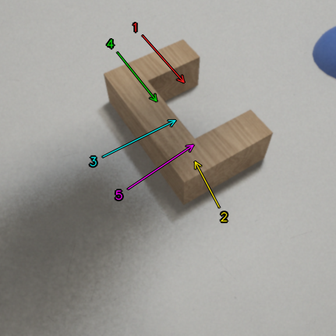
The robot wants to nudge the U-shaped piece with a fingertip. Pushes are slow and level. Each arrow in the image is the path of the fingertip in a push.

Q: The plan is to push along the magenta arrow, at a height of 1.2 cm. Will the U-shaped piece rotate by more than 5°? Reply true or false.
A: true
